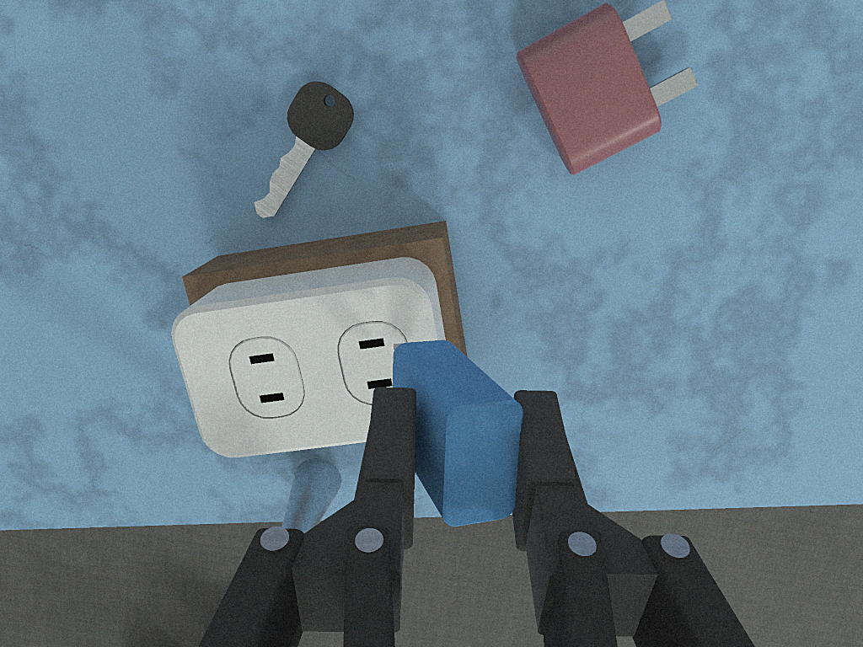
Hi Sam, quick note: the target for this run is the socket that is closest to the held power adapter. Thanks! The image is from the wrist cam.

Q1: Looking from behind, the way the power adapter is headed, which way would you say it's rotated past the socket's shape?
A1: Clockwise.
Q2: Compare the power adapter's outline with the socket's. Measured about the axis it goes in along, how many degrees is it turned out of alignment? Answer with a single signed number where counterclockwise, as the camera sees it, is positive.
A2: -11 degrees
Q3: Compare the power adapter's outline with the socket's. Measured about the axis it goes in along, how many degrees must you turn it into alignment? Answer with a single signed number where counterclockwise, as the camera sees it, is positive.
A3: +11 degrees
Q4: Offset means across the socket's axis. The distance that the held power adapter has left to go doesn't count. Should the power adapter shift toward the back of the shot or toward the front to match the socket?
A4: Toward the back
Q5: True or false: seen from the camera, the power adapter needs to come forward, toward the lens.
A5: False
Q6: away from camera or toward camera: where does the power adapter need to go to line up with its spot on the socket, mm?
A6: away from camera, 6.0 mm
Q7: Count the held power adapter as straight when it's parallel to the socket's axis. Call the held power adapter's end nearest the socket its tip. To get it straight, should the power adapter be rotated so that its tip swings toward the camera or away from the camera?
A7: Toward the camera
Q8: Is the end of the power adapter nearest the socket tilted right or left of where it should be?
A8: left
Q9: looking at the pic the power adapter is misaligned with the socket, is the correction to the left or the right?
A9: to the left
